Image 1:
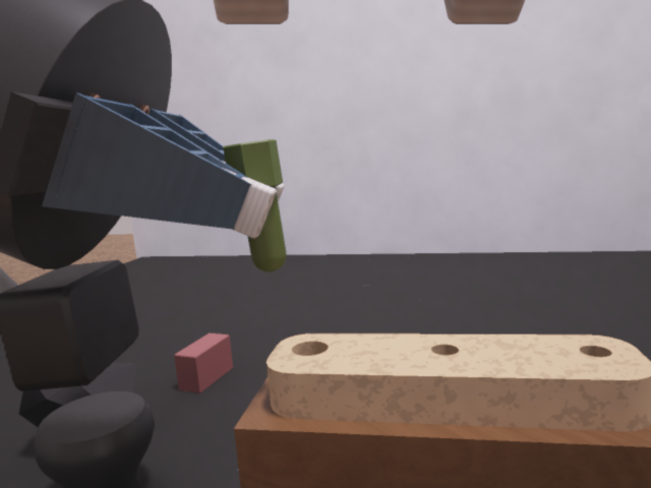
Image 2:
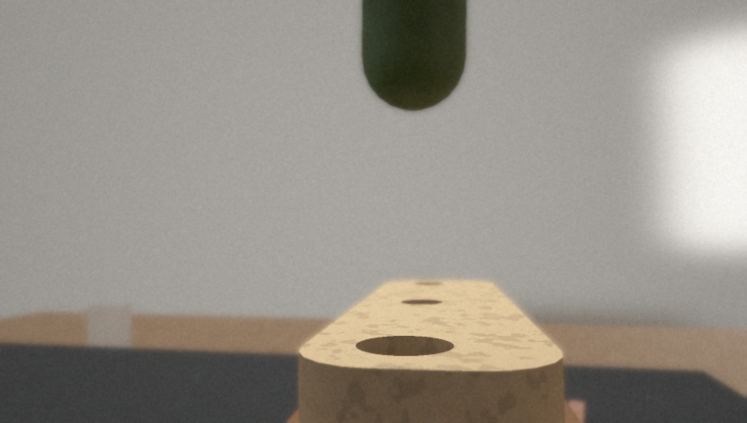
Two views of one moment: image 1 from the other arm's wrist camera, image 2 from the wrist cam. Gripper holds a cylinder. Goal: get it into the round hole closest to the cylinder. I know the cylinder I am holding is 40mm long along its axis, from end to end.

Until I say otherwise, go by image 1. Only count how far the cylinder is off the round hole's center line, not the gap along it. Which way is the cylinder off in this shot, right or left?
It's off to the left.
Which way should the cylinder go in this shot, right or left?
It should go right.
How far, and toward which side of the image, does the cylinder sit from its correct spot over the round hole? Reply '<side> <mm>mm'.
left 10.0mm
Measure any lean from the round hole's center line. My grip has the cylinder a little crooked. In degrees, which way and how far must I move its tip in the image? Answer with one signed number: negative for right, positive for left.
4°
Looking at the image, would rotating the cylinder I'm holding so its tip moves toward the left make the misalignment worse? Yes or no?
No
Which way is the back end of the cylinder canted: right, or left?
It's canted left.
